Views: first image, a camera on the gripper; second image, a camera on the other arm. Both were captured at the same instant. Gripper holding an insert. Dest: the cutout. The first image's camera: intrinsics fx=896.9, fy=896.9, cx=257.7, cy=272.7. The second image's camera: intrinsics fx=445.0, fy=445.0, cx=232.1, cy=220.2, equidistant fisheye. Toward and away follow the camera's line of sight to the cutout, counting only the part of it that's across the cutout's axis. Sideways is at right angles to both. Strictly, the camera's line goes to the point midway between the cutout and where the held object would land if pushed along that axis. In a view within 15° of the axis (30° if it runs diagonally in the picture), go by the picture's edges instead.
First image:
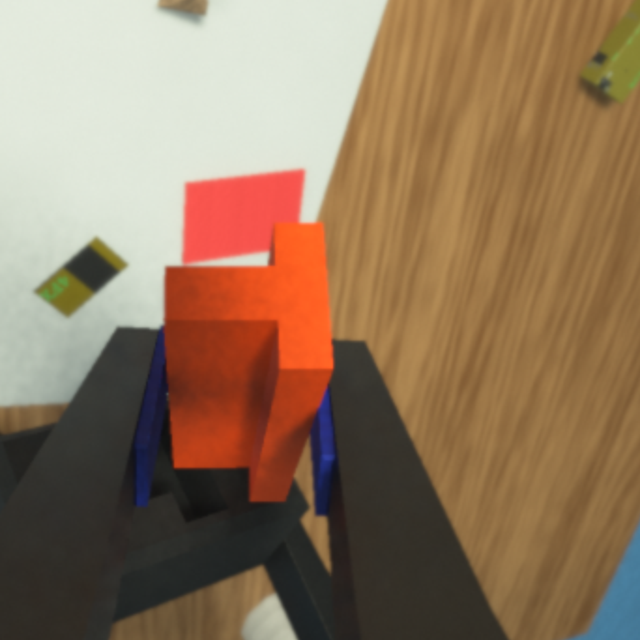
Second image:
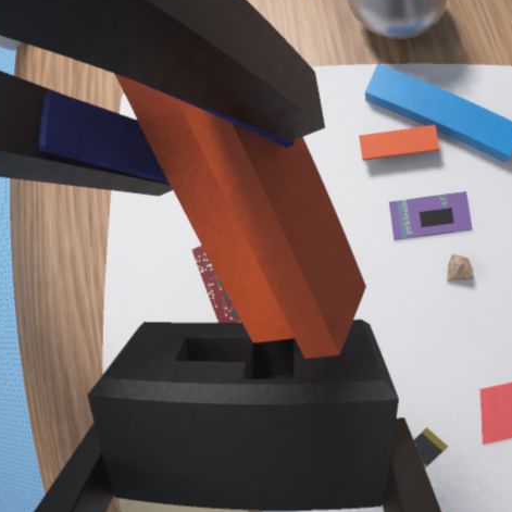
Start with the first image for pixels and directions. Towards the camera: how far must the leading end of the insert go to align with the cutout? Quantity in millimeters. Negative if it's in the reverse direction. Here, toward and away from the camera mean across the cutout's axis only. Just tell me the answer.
8.7
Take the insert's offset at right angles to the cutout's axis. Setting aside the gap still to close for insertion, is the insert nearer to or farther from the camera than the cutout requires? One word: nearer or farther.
farther
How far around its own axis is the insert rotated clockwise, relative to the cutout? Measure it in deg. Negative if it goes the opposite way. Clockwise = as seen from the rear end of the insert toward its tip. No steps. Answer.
23.7
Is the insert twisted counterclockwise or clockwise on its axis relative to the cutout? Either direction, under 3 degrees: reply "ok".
clockwise
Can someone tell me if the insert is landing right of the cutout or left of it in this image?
It's landing right of it.
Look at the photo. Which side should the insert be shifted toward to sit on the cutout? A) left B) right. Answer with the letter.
A
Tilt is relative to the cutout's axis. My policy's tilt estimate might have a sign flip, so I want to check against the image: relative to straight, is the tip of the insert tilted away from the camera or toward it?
The tip is tilted away from the camera.
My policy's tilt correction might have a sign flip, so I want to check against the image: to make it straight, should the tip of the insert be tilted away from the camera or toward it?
The tip should be tilted toward the camera.
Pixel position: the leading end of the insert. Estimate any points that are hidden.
x=228, y=447
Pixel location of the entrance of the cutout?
x=149, y=471
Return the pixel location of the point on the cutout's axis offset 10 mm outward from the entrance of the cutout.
x=165, y=442
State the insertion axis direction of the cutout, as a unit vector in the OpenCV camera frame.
[-0.35, 0.64, 0.68]
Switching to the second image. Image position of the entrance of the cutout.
x=236, y=349
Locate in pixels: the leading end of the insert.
x=305, y=325
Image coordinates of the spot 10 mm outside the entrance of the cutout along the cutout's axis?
x=233, y=300
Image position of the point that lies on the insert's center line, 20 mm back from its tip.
x=257, y=225
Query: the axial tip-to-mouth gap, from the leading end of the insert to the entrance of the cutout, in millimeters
5.9
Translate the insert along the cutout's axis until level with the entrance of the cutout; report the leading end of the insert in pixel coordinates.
x=305, y=354
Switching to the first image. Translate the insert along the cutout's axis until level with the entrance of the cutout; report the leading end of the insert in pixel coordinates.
x=217, y=464
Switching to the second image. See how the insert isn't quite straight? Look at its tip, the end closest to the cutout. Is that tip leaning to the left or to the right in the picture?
Right
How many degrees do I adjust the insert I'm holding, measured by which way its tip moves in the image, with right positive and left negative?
-22.2°
